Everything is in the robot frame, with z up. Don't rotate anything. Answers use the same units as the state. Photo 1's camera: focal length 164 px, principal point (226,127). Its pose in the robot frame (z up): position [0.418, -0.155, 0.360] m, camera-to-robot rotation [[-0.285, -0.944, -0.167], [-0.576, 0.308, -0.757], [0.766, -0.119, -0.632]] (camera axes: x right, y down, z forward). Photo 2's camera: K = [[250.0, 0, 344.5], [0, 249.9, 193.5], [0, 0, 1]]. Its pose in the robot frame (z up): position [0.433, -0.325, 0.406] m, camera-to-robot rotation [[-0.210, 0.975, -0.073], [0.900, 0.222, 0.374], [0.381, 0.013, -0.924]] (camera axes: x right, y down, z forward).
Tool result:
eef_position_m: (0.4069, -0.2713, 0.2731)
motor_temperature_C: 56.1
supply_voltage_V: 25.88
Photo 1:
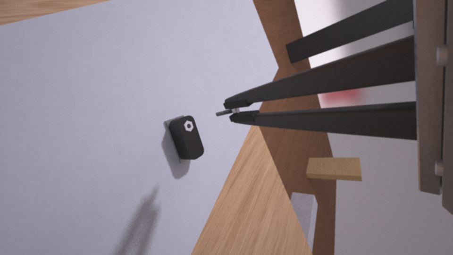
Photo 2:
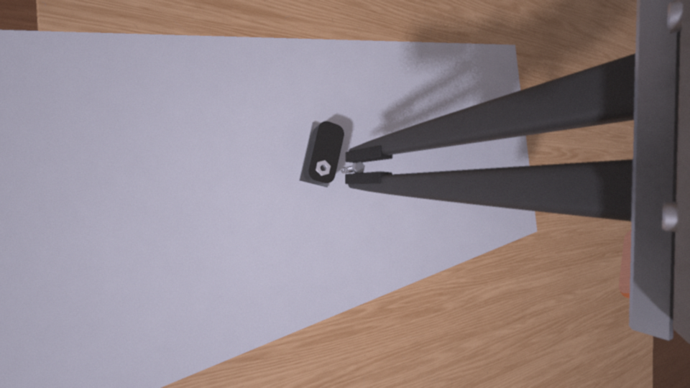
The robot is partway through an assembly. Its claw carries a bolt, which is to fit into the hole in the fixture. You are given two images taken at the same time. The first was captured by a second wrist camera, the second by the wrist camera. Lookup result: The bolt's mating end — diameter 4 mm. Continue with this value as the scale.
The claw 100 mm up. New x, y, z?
(0.4069, -0.2713, 0.3731)
